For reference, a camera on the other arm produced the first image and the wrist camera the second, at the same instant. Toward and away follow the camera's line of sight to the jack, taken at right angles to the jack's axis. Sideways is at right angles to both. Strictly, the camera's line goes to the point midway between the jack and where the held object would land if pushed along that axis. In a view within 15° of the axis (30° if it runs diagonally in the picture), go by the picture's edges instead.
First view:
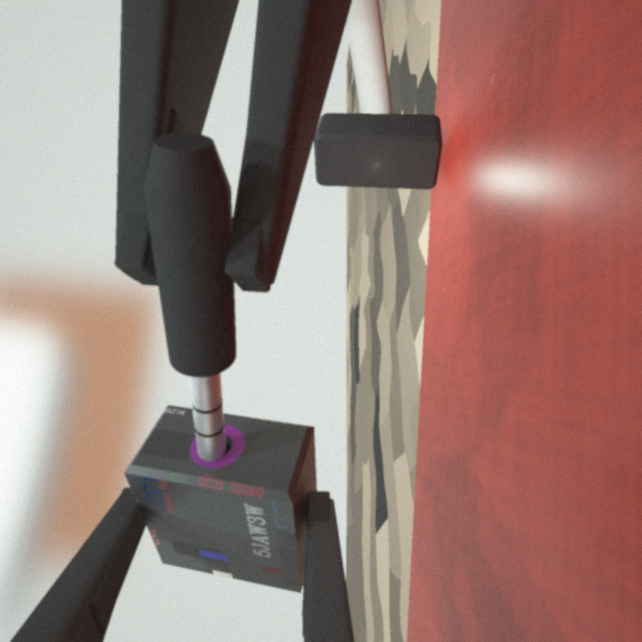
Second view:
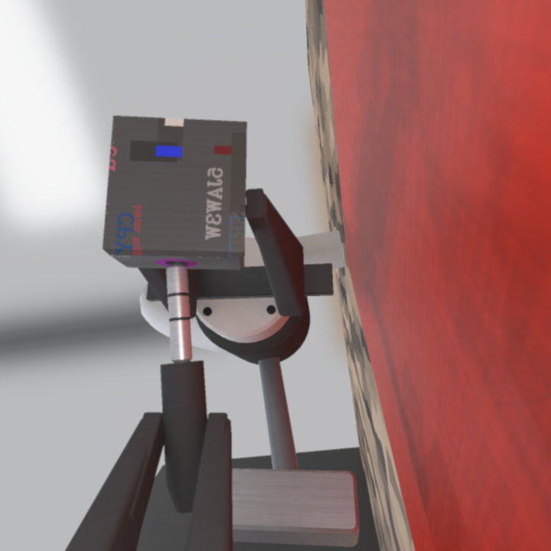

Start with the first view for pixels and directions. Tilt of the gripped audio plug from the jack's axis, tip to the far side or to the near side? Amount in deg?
3 degrees to the far side

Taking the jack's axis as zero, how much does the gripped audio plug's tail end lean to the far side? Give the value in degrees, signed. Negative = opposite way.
-3

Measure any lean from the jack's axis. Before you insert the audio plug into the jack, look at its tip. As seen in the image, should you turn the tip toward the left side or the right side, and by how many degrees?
The right side, 5 degrees

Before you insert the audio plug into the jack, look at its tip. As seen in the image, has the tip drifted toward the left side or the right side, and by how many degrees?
The left side, 5 degrees

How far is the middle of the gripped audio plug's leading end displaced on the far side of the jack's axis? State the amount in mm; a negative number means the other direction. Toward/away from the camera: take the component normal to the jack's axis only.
-2

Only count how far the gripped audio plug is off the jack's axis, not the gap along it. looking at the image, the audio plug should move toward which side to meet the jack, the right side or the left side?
the right side

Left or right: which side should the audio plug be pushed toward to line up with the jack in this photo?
right

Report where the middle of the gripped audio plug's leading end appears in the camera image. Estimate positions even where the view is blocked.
(211, 451)

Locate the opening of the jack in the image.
(217, 445)

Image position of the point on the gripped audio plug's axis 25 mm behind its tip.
(205, 373)

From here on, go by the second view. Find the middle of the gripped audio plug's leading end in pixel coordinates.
(176, 265)

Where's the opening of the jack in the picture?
(176, 263)

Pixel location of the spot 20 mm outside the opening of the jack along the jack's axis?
(173, 328)

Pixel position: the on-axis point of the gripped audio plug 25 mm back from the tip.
(181, 345)

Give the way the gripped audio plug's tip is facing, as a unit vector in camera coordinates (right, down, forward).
[-0.10, -0.98, 0.17]

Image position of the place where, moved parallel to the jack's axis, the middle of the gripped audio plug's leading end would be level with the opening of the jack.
(176, 264)

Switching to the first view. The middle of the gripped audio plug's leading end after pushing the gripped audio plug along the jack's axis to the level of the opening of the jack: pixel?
(212, 453)
